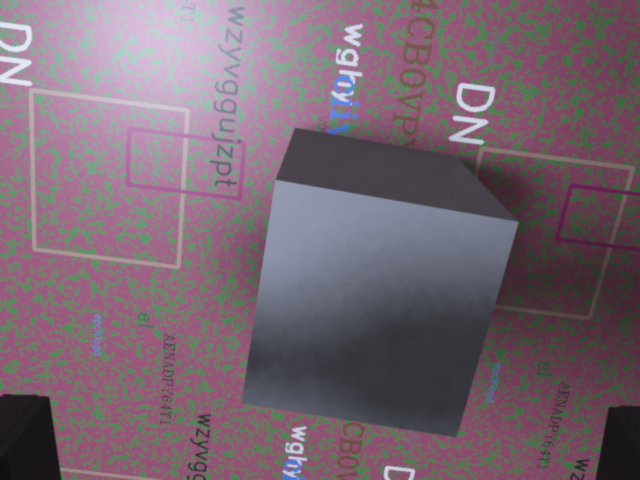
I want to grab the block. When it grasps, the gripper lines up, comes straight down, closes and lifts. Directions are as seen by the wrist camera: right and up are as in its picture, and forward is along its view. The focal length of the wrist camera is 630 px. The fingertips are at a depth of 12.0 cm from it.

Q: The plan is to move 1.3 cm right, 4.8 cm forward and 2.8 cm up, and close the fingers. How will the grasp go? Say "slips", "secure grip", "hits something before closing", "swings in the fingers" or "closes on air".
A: secure grip

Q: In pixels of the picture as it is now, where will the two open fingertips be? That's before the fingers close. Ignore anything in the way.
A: (181, 278) and (569, 284)

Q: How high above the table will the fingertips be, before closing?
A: 7.9 cm

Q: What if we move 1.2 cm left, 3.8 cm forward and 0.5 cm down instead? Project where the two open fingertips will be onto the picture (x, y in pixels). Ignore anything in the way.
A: (72, 414) and (483, 421)

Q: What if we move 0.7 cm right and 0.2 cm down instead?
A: (92, 449) and (635, 460)
